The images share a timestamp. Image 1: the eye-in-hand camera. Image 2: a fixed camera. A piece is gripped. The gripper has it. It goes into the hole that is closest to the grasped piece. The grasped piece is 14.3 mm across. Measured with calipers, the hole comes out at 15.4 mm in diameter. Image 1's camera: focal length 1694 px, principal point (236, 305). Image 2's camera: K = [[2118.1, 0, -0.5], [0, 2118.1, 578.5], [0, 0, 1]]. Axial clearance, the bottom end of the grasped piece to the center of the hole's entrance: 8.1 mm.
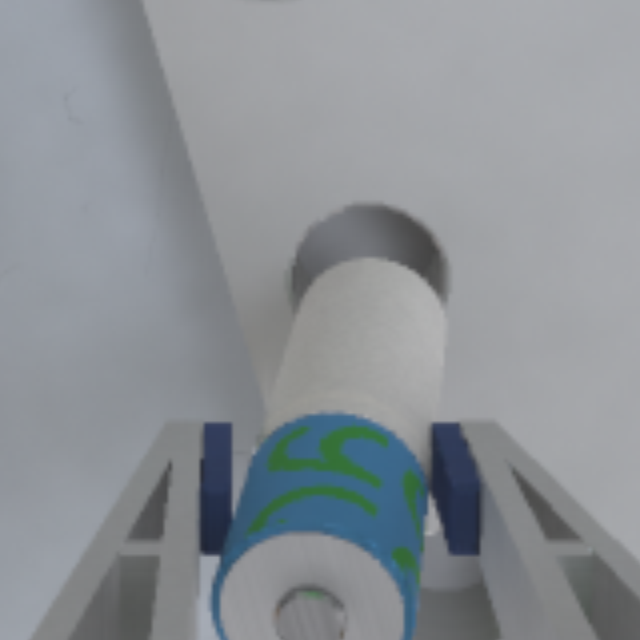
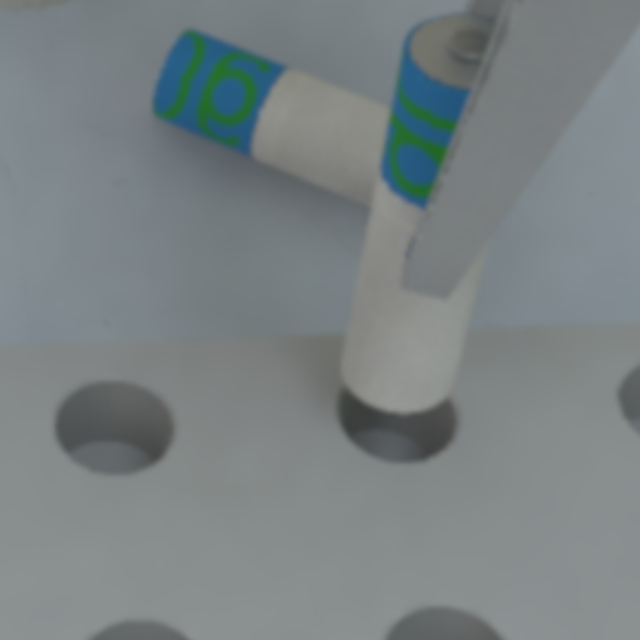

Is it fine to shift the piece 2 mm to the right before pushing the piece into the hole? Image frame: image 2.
No. Tilt the piece's back end 6° toward the viewer, pivoting on its tip. Then make that move, and push it straight in.
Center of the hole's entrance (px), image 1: (368, 281)
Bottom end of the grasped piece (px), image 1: (371, 326)
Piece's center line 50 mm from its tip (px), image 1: (311, 614)
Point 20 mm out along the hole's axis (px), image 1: (371, 361)
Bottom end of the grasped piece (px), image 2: (396, 373)
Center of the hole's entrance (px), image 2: (398, 413)
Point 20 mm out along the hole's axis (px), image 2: (425, 313)
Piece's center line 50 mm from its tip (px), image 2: (469, 51)
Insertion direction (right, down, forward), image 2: [-0.01, 0.54, 0.84]
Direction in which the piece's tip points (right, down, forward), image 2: [-0.01, 0.63, 0.78]
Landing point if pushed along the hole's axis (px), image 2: (386, 412)
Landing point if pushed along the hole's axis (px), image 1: (370, 295)
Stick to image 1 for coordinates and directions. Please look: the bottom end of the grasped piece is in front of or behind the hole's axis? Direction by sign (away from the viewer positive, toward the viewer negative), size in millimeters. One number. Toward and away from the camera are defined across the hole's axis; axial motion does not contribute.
+2
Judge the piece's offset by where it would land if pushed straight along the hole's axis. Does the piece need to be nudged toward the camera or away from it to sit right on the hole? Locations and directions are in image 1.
Toward it
